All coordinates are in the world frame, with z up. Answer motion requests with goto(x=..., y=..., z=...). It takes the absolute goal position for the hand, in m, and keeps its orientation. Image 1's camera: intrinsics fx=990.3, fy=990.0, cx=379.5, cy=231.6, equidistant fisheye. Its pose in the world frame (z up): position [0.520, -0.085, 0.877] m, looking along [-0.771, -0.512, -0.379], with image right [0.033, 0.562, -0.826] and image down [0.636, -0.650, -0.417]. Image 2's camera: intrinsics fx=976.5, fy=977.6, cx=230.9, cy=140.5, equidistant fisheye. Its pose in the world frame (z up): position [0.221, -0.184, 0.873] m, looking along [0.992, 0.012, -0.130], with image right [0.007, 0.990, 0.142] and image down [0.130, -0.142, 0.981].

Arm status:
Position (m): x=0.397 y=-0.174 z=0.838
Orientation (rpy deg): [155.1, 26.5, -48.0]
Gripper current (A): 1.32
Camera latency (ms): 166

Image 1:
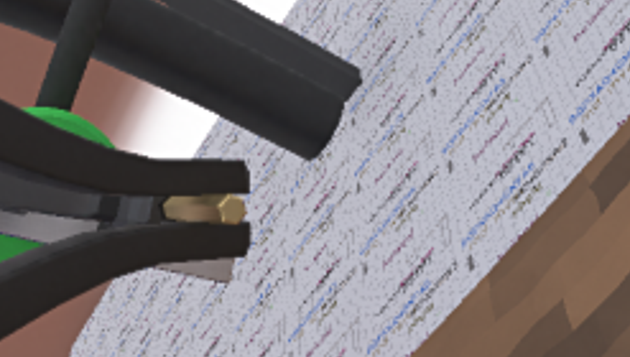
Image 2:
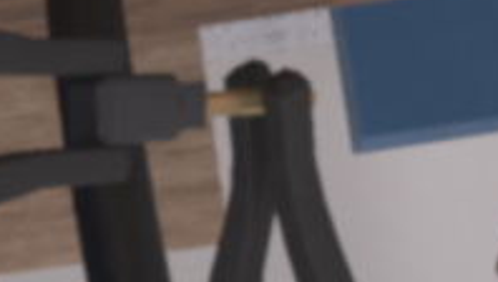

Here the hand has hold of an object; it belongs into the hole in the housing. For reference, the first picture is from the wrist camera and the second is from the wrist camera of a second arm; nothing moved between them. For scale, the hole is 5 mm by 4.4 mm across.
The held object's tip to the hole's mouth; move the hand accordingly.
goto(x=0.396, y=-0.175, z=0.838)
